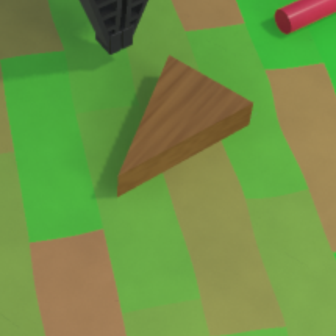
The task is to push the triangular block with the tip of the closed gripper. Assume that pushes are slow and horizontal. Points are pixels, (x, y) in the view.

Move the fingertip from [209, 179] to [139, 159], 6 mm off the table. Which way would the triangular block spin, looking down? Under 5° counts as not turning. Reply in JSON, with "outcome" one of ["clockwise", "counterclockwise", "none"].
{"outcome": "clockwise"}
